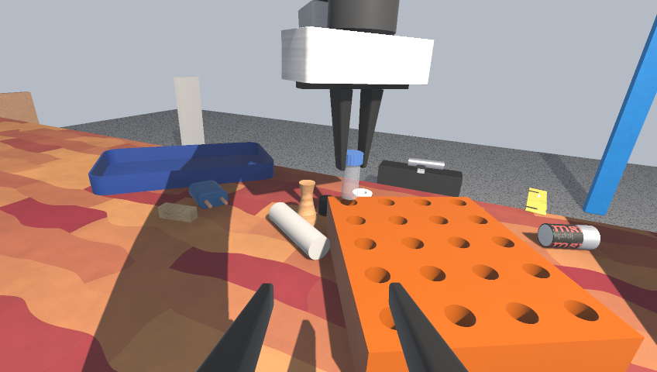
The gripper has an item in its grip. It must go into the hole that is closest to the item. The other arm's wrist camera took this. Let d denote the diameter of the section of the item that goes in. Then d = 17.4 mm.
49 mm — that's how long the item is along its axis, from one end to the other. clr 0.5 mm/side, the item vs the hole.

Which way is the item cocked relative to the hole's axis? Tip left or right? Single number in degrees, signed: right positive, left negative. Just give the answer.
0.2

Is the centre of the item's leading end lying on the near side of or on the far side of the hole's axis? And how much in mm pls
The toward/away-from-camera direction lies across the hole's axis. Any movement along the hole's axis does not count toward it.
Can't tell exactly from this view: somewhere between 2.0 mm to the near side and 9.0 mm to the far side. A closer look or another angle would help.

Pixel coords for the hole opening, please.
(348, 202)

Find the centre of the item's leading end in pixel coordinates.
(349, 197)

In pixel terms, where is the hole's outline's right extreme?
(357, 202)

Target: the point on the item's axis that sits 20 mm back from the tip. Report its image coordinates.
(350, 179)

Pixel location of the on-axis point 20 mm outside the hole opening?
(350, 184)

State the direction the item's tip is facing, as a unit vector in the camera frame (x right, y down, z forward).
[-0.05, 0.93, 0.37]

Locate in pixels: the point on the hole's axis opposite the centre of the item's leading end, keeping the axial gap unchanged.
(349, 197)

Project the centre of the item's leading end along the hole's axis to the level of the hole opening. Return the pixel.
(348, 202)
